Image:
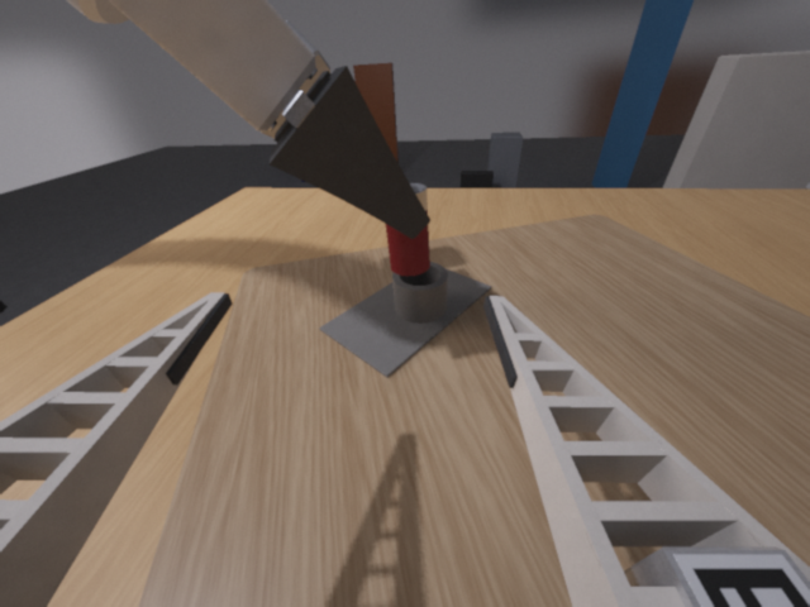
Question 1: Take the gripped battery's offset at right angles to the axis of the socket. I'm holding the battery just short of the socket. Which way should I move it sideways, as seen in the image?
Right.
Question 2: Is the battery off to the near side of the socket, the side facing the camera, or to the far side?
near
